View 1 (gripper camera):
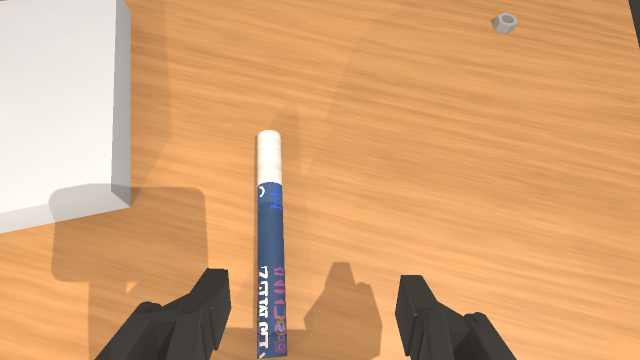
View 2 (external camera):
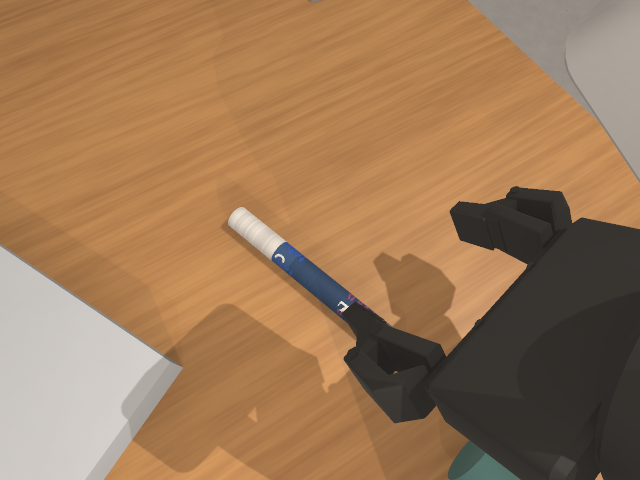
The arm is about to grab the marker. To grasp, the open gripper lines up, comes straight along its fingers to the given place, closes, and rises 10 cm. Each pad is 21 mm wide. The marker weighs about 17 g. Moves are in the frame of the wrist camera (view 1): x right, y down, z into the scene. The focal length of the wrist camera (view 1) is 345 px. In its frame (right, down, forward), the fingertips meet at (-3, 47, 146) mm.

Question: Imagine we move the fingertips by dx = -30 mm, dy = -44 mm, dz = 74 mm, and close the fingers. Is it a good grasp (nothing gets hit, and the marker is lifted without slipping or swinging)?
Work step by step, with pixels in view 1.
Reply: Open fingertips: (213, 183) and (324, 187)
Their height above the table: 15 mm
Way in: clear.
The fingers overlap it by 14 mm from their tips.
Width at the pads: 15 mm
Once gripped, the pads press on it about 10° from head-on.
Weight: about 17 g
Center of mass: (270, 230)
The pads can hold that.
Answer: Yes
